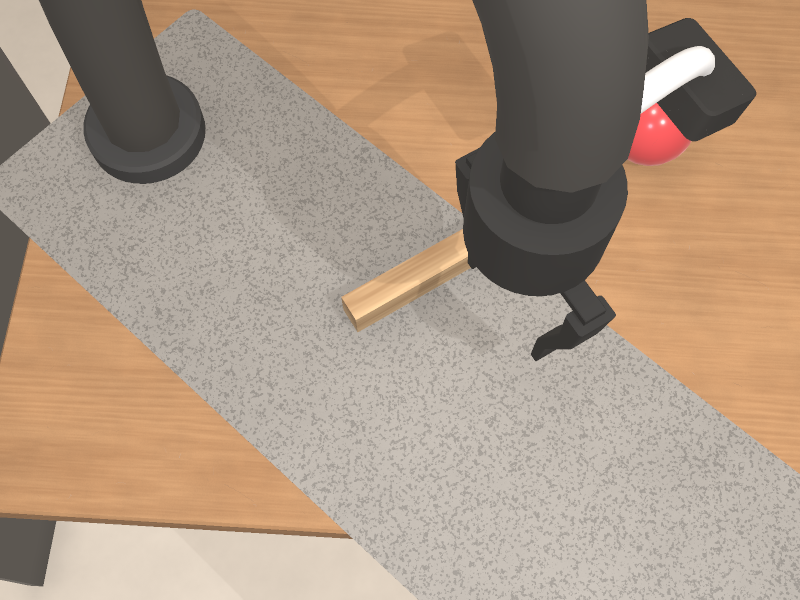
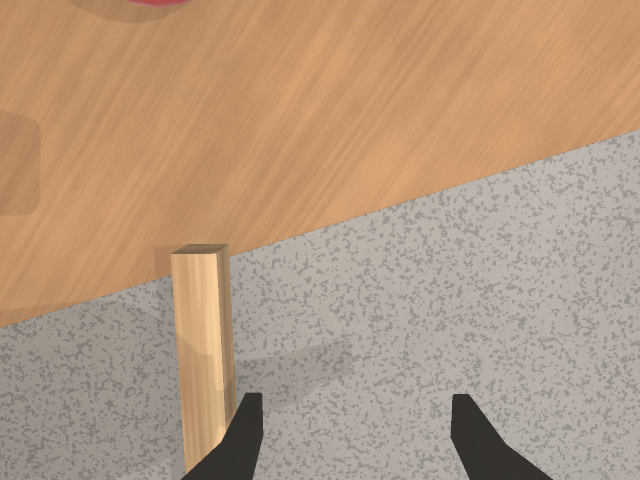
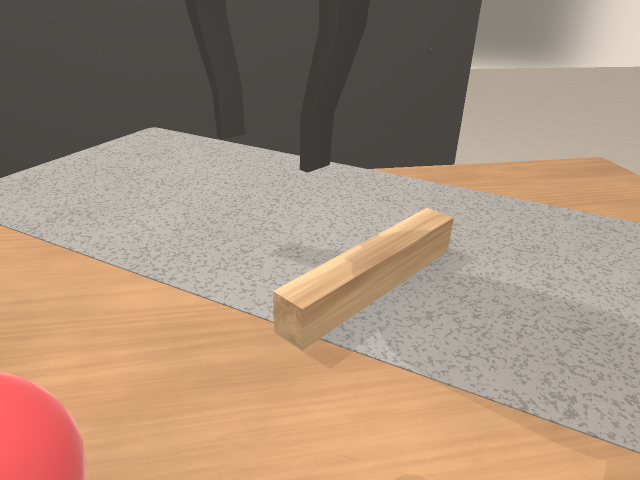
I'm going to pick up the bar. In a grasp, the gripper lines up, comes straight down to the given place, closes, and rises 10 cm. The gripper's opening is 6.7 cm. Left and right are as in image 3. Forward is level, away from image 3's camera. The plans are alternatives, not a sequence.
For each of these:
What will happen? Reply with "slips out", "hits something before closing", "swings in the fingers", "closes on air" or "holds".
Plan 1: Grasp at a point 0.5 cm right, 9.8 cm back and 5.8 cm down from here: closes on air
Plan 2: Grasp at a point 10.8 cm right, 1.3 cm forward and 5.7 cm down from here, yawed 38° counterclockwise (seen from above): slips out
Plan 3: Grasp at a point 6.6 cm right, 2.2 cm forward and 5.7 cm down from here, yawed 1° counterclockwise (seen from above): hits something before closing
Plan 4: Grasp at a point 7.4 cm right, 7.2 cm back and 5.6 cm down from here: hits something before closing
